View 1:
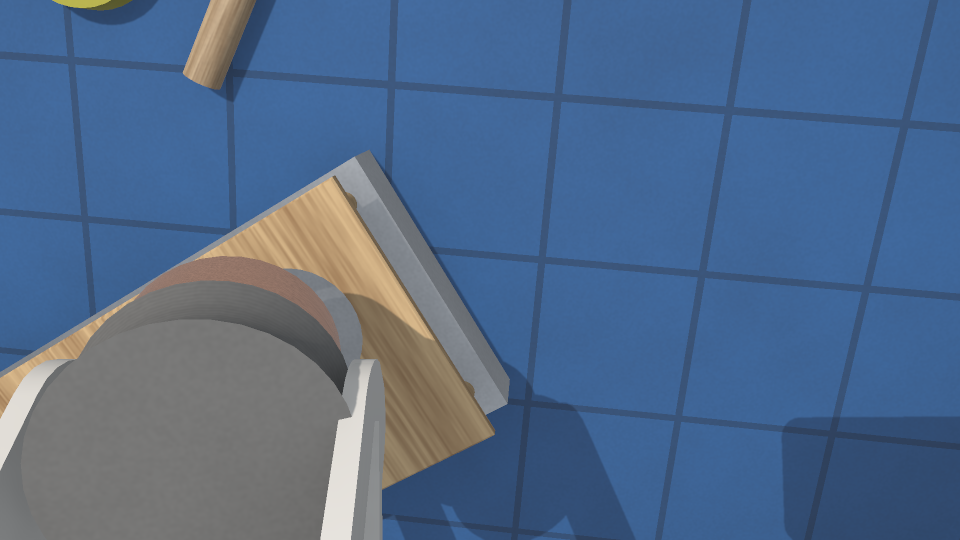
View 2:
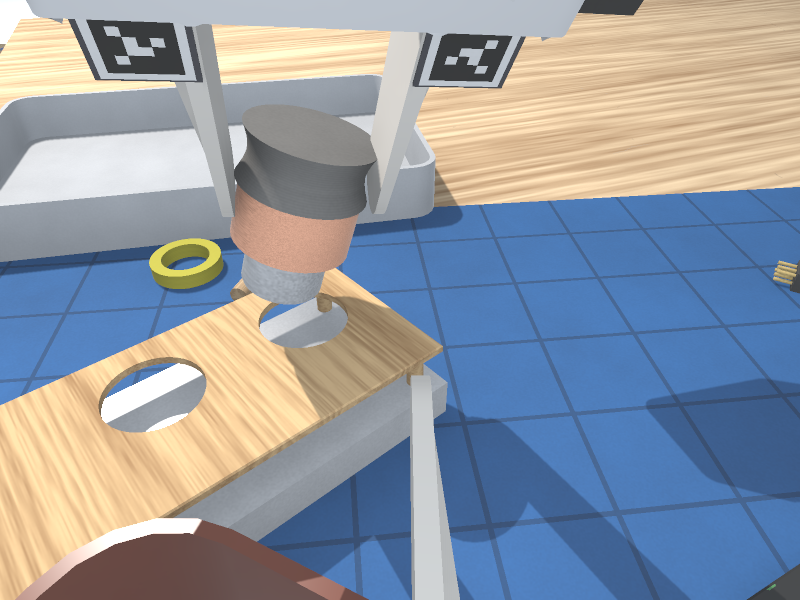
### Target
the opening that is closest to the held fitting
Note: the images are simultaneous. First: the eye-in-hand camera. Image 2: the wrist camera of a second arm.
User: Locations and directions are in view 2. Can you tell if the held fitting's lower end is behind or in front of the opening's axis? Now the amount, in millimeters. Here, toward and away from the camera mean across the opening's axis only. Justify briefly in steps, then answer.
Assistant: View 2: tip at [281, 281], opening at [303, 318]
View 1: tip at [241, 327], opening at [293, 335]
Let g be the gap along the axis, d the offset away from view 2's camera, and s the offset to the right in view 2
s ≈ -4.9 mm
In view 2 it looks 11.4 mm out along the axis: 0.78 g + 0.63 d + 0.01 s = 11.4
In view 1 it looks 4.5 mm out along the axis: 0.48 g - 0.62 d - 0.63 s = 4.5
Solving: g = 10.2 mm, d = 5.6 mm
Answer: Behind, 5.6 mm
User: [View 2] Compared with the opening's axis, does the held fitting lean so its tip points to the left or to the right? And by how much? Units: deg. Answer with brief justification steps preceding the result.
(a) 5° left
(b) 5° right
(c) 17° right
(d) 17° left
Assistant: Tip at [281, 281]
30 mm back along its center line: [301, 189]
If it were straight, that would be at [267, 188]
The difference has a component of 33.7 px to the right
At about 3.87 px/mm, that's 33.7 / 3.87 = 8.7 mm
Its tail end leans asin(8.7 / 30) = 17° that way, so its tip points to the left
Answer: d
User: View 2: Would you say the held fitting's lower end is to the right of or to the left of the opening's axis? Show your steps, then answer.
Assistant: Tip at [281, 281], opening at [303, 318]
Gap along the axis ≈ 10.2 mm
Pushed straight in, it lands at [285, 308]
Its miss has a component of 16.8 px to the left
Scale that way ≈ 3.4 px/mm
Offset = 16.8 / 3.4 = 4.9 mm
Answer: Left
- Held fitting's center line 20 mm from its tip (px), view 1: [227, 374]
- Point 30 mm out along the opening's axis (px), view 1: [225, 410]
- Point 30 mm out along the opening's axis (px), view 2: [292, 230]
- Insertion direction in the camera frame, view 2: [0.00, 0.79, 0.61]
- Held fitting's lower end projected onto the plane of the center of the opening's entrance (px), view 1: [264, 307]
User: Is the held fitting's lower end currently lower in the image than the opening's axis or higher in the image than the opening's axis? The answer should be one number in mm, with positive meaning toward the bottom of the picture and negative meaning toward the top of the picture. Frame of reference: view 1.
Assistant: -5.4
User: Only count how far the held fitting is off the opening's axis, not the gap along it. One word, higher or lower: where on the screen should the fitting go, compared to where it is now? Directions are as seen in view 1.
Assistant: lower
